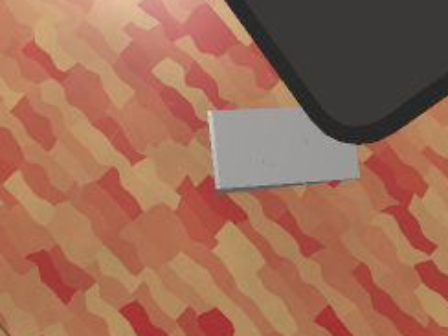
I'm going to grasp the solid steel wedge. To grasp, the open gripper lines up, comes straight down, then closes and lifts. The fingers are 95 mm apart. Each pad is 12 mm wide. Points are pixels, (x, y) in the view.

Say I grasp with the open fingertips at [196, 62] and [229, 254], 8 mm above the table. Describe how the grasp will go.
It's held firmly, and lifts cleanly.
